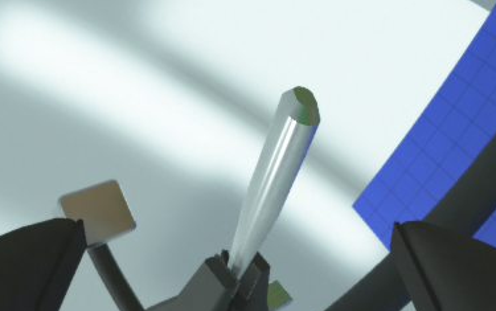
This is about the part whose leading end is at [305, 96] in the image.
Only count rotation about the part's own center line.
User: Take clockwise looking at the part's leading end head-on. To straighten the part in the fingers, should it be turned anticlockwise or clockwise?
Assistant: Anticlockwise
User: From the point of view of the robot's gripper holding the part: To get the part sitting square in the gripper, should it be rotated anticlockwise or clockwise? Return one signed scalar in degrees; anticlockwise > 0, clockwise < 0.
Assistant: -27
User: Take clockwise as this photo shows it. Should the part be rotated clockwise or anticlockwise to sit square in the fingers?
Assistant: Anticlockwise
